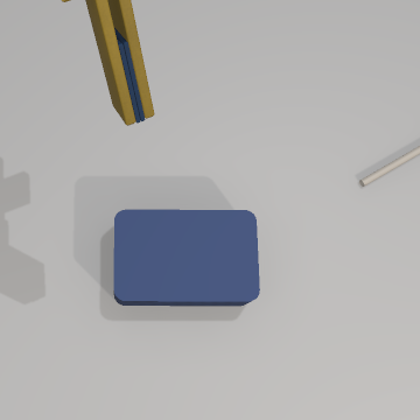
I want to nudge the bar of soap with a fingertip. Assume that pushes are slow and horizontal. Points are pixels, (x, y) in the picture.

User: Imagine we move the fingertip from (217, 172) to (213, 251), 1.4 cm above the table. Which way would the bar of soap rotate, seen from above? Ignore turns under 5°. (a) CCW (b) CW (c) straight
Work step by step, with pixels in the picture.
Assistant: In the picture, it goes mostly down.
The center of mass is at (183, 258).
The push's line passes right of the center of mass.
Pushing down, right of the center of mass, turns it clockwise.
Answer: b
